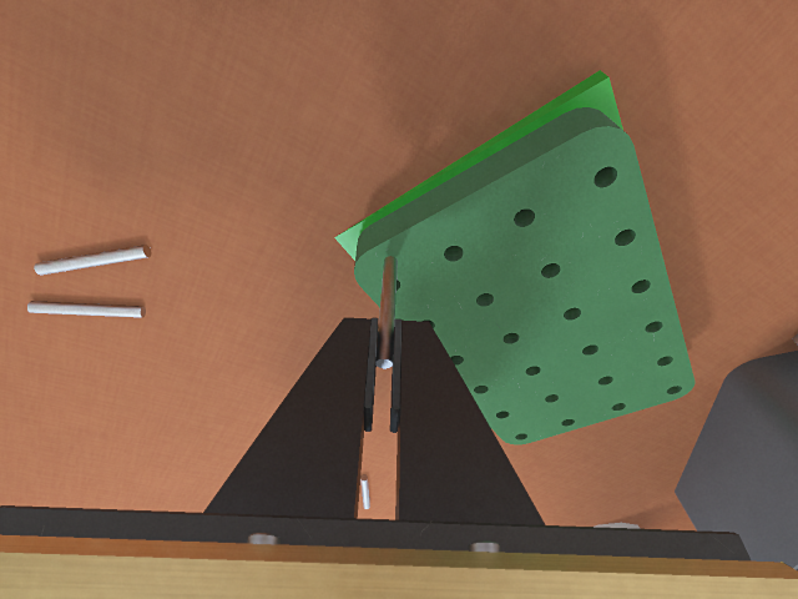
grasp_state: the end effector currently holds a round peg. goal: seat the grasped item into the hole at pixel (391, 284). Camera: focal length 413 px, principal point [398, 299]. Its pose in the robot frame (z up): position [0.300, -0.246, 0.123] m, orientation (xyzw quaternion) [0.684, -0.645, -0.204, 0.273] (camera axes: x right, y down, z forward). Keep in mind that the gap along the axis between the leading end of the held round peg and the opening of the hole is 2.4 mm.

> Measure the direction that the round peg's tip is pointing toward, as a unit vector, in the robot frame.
[0.15, -0.09, -0.98]
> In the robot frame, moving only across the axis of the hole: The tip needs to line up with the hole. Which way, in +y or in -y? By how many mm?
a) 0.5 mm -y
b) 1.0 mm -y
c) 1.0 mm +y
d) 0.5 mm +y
b
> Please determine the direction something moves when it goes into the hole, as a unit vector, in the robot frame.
[0.05, -0.06, -1.00]
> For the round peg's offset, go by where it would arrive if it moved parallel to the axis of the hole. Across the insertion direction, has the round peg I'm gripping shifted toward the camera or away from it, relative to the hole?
It has shifted toward the camera.
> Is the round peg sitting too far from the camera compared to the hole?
No
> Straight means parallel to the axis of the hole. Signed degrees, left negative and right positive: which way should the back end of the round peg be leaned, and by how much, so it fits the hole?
+2°
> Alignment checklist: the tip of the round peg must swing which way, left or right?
left
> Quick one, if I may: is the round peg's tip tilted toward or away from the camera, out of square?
Toward
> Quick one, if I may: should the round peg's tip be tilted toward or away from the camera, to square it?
Away
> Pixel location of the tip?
[390, 261]
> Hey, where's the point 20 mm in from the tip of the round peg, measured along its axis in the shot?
[387, 311]
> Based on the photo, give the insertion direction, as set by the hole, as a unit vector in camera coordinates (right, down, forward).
[-0.01, -0.67, 0.74]
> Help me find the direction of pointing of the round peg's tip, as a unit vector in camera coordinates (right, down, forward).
[0.03, -0.74, 0.67]
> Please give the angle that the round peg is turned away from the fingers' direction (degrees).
1
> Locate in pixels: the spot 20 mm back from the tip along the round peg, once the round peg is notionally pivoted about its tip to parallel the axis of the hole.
[390, 305]
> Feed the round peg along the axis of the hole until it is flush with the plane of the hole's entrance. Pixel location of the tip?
[390, 256]
